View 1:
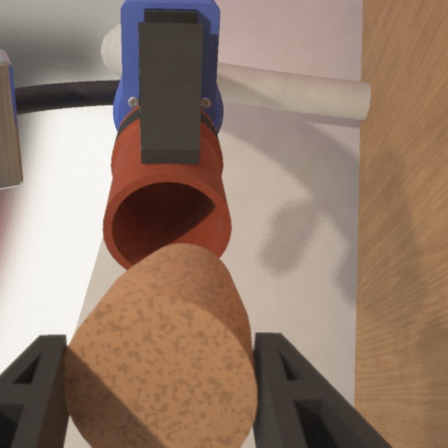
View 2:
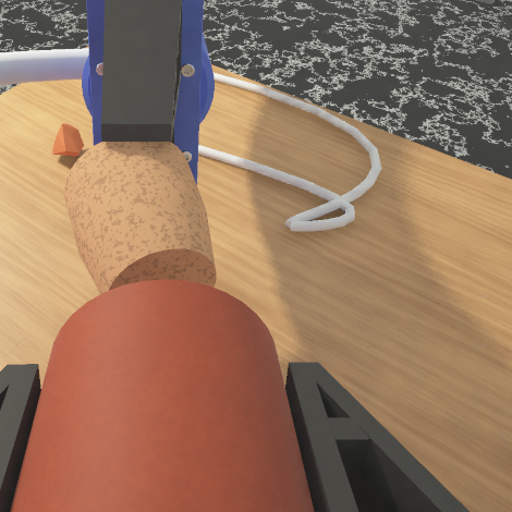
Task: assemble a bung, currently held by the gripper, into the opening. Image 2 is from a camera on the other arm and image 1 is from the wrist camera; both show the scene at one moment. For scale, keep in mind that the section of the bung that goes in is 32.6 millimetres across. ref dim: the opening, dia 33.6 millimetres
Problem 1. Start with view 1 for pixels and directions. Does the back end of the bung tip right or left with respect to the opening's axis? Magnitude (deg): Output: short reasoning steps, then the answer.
Leading end at [185, 291]
30 mm back along its center line: [163, 366]
If it were straight, that would be at [190, 403]
The difference has a component of 26.7 px left
At about 5.3 px/mm, that's 26.7 / 5.3 = 5.0 mm
Its back end leans asin(5.0 / 30) = 10° that way, so its leading end points right
Final answer: 10° left
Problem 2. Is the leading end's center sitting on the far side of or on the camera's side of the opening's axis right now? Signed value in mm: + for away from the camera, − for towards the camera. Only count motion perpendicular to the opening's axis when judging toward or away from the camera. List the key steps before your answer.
View 1: leading end at [185, 291], opening at [167, 230]
View 2: leading end at [162, 290], opening at [164, 371]
Let g be the gap along the axis, d the offset away from view 1's camera, and s the offset to the right in view 1
s ≈ 4.4 mm
In view 1 it looks 14.9 mm out along the axis: 0.58 g + 0.81 d - 0.02 s = 14.9
In view 2 it looks 16.3 mm out along the axis: 0.74 g - 0.03 d - 0.68 s = 16.3
Solving: g = 26.1 mm, d = -0.2 mm
Final answer: -0.2
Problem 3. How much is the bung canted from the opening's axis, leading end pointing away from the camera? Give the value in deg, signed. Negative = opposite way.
16
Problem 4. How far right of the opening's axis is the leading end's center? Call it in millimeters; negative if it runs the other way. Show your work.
Leading end at [185, 291], opening at [167, 230]
Gap along the axis ≈ 26.2 mm
Pushed straight in, it lands at [182, 228]
Its miss has a component of 14.7 px right
Scale that way ≈ 3.3 px/mm
Offset = 14.7 / 3.3 = 4.5 mm
Final answer: 4.5
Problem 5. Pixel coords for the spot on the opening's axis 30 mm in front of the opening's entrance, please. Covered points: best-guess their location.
[167, 303]
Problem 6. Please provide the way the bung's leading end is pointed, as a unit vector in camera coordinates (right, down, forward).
[0.14, -0.11, 0.99]
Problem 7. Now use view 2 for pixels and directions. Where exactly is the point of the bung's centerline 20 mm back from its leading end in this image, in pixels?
[142, 227]
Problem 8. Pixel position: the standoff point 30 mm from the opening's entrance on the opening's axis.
[165, 262]
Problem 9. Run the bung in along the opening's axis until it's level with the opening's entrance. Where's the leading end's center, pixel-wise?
[161, 390]
